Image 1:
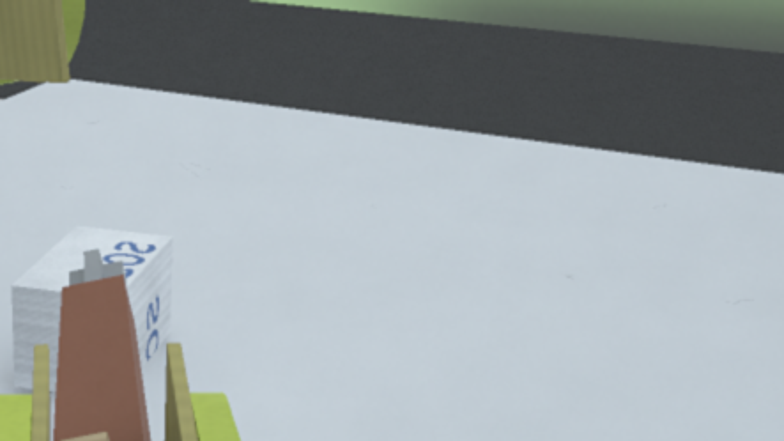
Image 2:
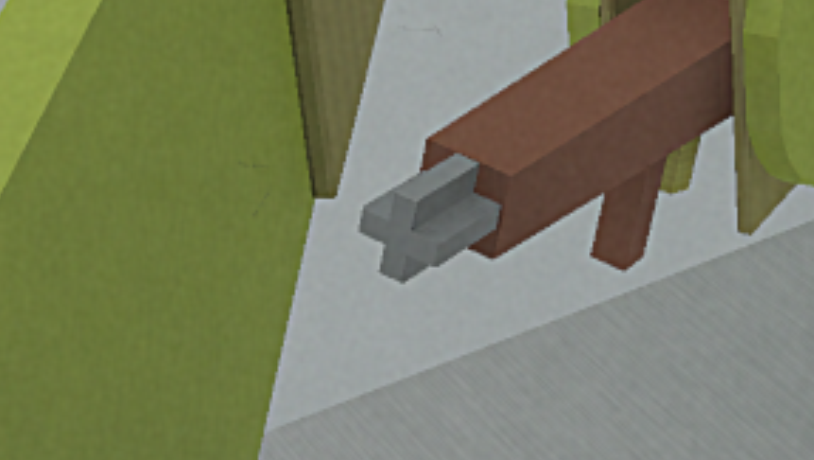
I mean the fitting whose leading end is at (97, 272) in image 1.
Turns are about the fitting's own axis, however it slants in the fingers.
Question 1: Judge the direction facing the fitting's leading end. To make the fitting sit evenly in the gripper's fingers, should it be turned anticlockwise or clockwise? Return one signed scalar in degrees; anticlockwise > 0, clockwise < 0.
13
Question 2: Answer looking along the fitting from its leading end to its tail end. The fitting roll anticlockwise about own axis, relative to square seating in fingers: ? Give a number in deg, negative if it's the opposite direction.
-13
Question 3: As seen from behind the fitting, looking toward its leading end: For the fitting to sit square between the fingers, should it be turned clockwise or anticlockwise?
clockwise
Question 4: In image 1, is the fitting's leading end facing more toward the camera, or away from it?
away
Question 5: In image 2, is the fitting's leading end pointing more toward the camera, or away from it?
toward
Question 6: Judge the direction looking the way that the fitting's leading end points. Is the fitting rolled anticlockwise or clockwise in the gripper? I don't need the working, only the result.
anticlockwise
